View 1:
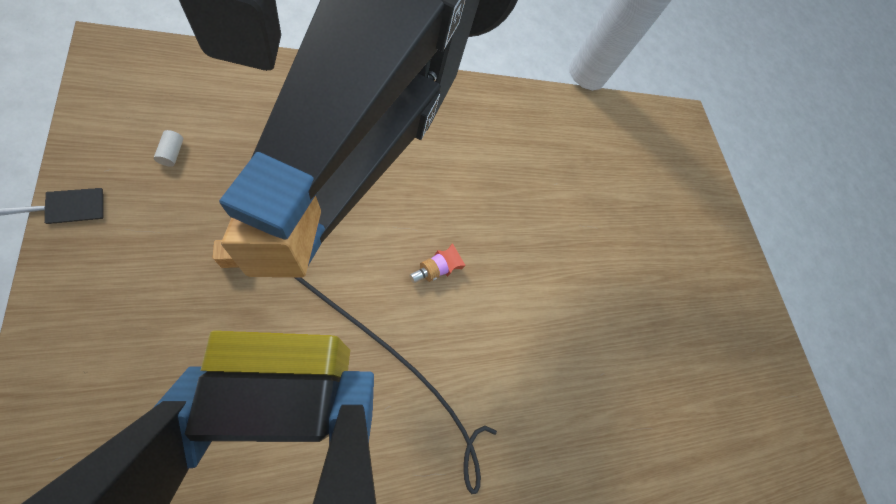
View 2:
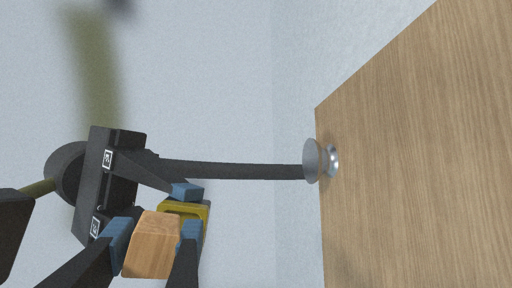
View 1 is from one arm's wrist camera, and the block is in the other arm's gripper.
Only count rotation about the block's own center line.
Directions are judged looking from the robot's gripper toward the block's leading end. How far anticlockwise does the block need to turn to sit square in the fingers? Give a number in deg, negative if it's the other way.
11

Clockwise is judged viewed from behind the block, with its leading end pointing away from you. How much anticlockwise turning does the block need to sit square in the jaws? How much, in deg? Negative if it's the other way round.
11

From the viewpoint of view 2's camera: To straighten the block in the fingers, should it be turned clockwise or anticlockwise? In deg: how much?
11 deg anticlockwise

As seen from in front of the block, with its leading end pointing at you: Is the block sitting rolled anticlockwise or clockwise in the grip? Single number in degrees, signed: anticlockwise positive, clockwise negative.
11
